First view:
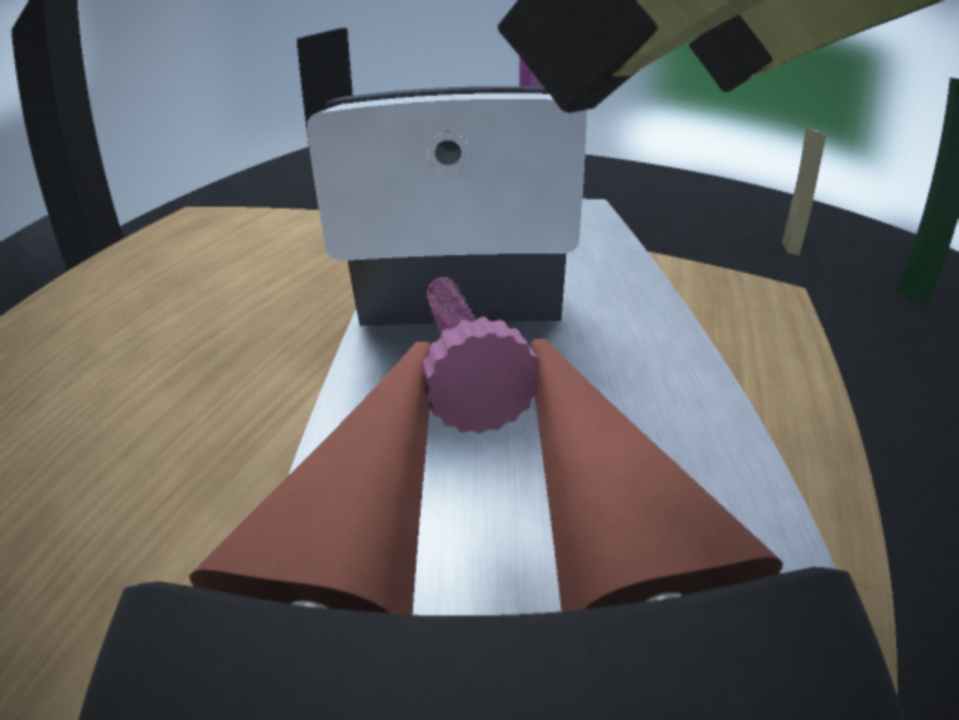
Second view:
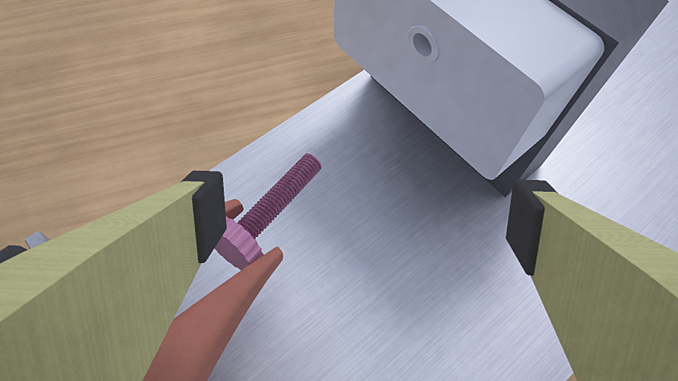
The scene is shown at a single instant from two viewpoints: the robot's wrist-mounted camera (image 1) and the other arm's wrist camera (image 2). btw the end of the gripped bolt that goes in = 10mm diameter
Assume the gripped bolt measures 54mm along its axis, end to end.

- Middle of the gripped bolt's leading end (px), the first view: [442, 291]
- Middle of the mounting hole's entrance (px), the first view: [447, 152]
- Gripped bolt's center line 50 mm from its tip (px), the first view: [480, 377]
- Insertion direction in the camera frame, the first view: [0.00, -0.59, 0.81]
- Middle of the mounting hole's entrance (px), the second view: [422, 45]
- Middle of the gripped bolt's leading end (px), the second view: [313, 161]
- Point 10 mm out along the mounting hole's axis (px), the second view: [404, 56]
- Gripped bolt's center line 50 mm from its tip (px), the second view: [233, 243]
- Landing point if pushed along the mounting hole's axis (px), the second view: [410, 92]
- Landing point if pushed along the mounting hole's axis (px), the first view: [450, 226]
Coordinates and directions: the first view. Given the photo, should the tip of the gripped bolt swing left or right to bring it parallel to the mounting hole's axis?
Right
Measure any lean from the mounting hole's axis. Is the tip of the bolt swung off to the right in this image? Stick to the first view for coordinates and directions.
No.
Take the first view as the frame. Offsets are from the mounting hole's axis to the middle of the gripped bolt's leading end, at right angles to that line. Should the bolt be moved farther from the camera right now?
No
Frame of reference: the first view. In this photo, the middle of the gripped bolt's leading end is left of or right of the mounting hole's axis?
Right
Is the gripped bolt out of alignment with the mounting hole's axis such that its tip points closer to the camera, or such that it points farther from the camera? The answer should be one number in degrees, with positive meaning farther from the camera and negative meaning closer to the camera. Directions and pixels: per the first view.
9
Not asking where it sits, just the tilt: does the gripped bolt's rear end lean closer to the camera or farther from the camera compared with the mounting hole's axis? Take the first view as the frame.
Closer
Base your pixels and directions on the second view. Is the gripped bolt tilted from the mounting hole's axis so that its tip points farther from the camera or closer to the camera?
Farther
